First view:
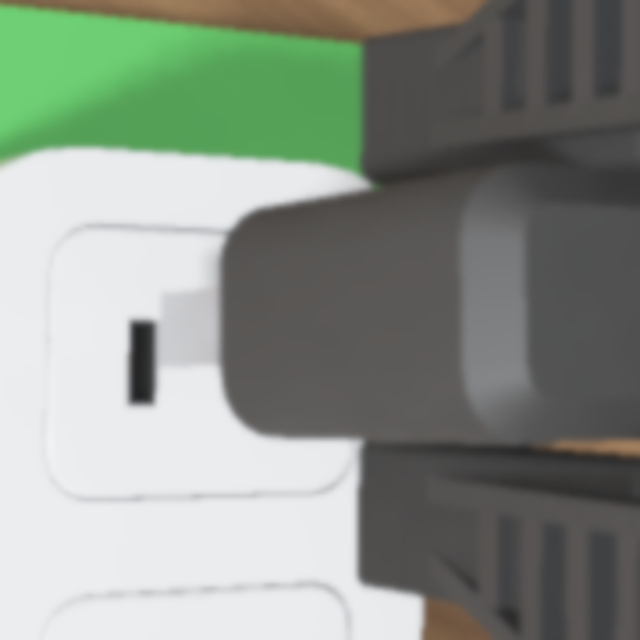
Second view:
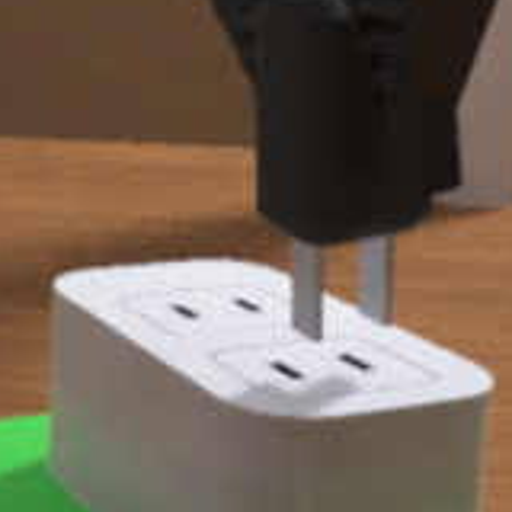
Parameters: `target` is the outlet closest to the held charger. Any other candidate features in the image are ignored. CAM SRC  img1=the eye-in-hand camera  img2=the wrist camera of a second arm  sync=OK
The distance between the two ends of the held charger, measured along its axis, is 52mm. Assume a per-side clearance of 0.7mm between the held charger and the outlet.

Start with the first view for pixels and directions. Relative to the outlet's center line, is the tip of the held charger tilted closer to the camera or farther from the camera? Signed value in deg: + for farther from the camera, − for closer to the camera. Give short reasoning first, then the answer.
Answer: Tip at (232, 330)
50 mm back along its center line: (612, 304)
If it were straight, that would be at (552, 339)
The difference has a component of 60.2 px farther from the camera
At about 12.71 px/mm, that's 60.2 / 12.71 = 4.7 mm
Its tail end leans asin(4.7 / 50) = 5° that way, so its tip points closer to the camera
Final answer: -5
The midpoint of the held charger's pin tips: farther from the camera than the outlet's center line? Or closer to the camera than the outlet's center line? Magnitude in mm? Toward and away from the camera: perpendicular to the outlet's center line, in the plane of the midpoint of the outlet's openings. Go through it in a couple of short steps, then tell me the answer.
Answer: The first view: tip at (232, 330), outlet at (209, 363)
The second view: tip at (341, 328), outlet at (321, 366)
Let g be the gap along the axis, d the offset away from the first view's camera, and s the offset downward in the first view
s ≈ -2.9 mm
In the first view it looks 1.7 mm out along the axis: 0.4 g + 0.92 d + 0.02 s = 1.7
In the second view it looks 6.0 mm out along the axis: 0.95 g - 0.18 d + 0.26 s = 6.0
Solving: g = 6.9 mm, d = -1.1 mm
Final answer: 1.1 mm closer
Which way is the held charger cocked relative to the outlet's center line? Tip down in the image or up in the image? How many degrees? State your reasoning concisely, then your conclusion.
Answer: Tip at (232, 330)
50 mm back along its center line: (612, 304)
If it were straight, that would be at (552, 339)
The difference has a component of 38.0 px up in the image
At about 15.38 px/mm, that's 38.0 / 15.38 = 2.5 mm
Its tail end leans asin(2.5 / 50) = 3° that way, so its tip points down in the image
Final answer: 3° down
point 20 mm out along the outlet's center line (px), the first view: (309, 369)
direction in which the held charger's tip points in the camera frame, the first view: [-0.61, 0.05, 0.79]
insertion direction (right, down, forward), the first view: [-0.53, 0.00, 0.85]
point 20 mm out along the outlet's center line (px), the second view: (330, 241)
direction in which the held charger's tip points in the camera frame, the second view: [0.03, 0.96, 0.26]
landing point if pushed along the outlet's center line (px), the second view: (337, 371)
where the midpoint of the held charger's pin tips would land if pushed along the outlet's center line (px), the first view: (199, 329)
